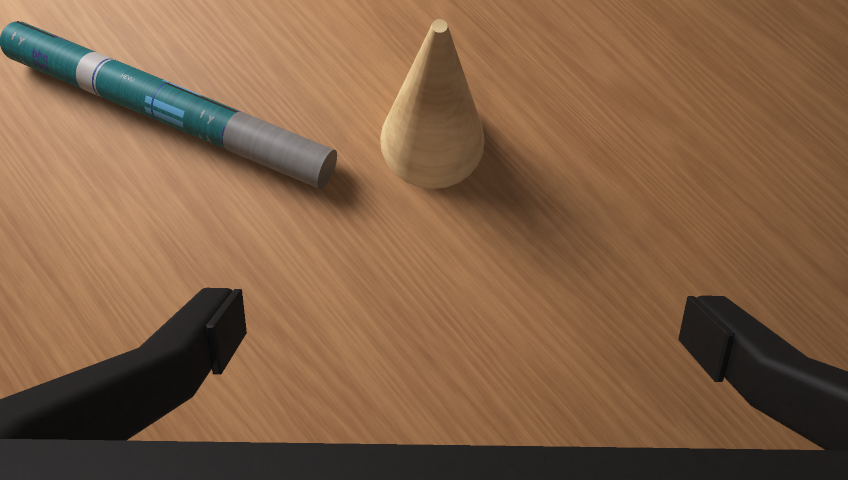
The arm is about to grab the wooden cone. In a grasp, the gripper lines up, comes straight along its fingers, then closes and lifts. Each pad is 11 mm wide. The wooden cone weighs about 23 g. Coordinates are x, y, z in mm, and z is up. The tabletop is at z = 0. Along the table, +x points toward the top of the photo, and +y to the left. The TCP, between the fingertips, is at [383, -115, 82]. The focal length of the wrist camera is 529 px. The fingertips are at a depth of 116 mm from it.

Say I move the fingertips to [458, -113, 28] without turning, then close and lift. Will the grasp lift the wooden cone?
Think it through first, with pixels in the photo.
Open fingertips: [305, 116] and [576, 121]
Their height above the table: 28 mm
Way in: clear.
The fingers overlap it by 15 mm from their tips.
Width at the pads: 24 mm
Once gripped, the pads press on it about 20° from head-on.
Weight: about 23 g
Center of mass: [434, 116]
The pads can hold that.
Answer: Yes
